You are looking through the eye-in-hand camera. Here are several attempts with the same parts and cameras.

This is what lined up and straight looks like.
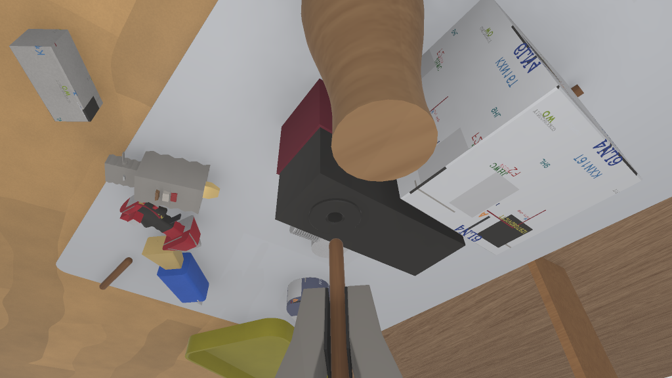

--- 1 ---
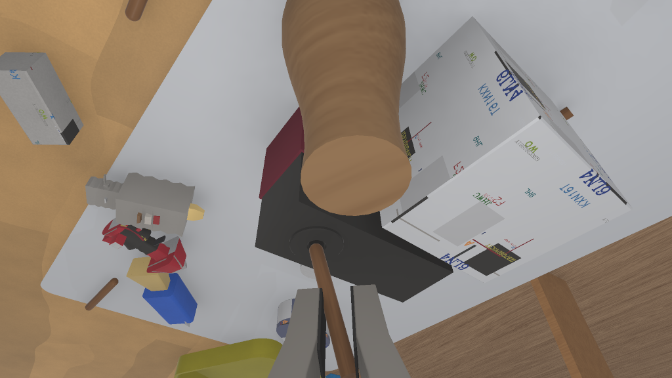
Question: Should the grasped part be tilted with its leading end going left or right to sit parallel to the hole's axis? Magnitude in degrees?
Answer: right, 12 degrees
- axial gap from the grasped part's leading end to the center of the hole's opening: 0.3 mm

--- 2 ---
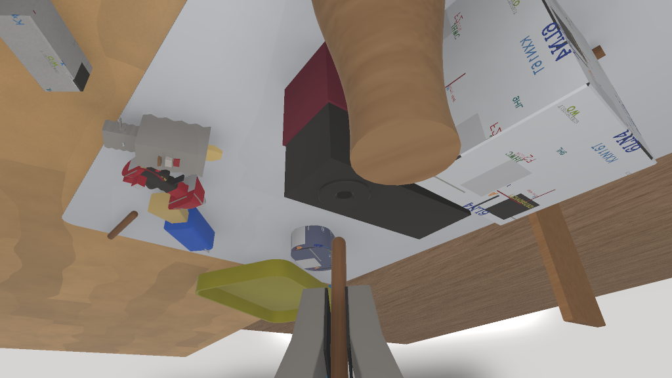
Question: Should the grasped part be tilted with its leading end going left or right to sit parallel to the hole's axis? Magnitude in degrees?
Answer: left, 2 degrees
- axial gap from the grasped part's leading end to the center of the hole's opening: 17.6 mm

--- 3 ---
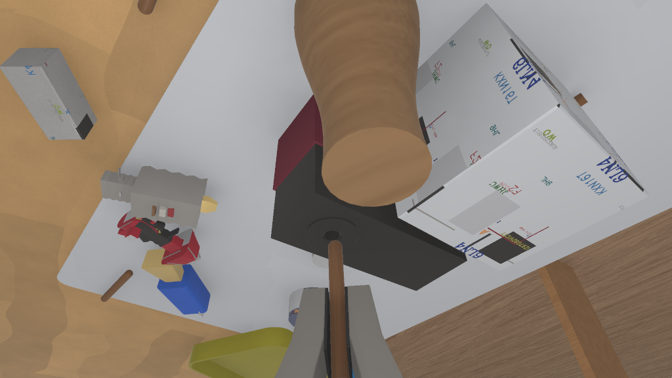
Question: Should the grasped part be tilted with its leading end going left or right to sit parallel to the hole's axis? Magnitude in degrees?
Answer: 0 degrees
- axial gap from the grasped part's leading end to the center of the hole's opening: 3.0 mm

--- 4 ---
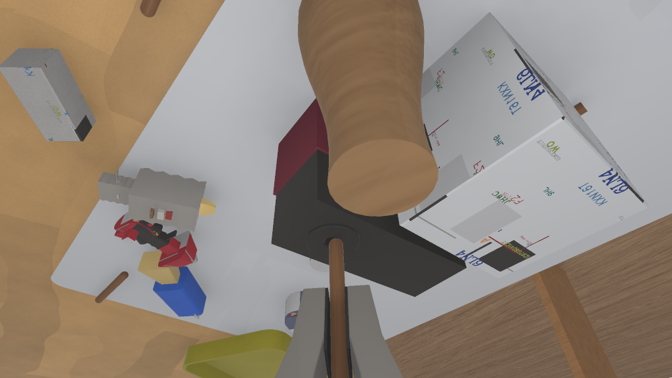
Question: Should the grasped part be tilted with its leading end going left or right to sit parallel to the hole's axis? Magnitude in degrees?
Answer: 0 degrees
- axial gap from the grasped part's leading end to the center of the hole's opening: 0.9 mm

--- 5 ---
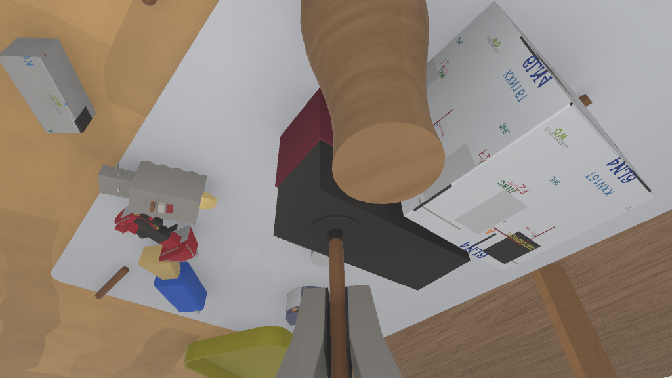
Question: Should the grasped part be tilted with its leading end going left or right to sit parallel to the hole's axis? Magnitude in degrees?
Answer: 0 degrees
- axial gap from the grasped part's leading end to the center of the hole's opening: 2.3 mm

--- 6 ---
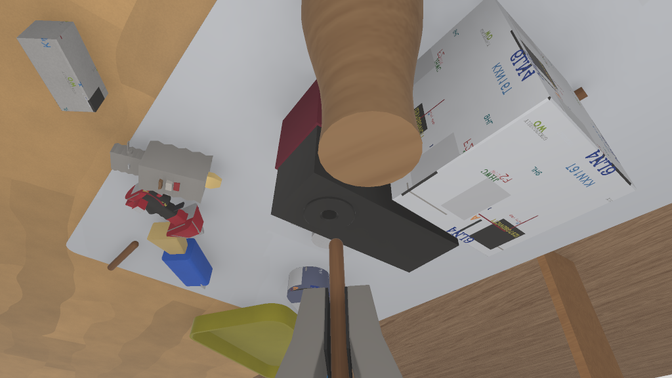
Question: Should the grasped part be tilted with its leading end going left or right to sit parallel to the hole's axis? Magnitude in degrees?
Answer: right, 2 degrees
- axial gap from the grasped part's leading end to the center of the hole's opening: 13.1 mm

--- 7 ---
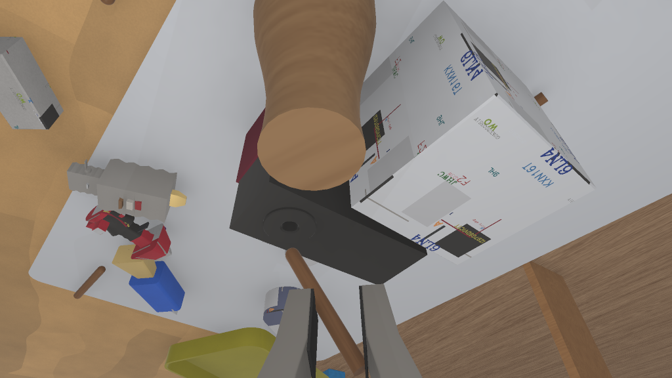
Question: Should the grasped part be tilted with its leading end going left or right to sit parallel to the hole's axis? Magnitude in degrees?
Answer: right, 27 degrees
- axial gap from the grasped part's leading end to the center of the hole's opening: 9.8 mm
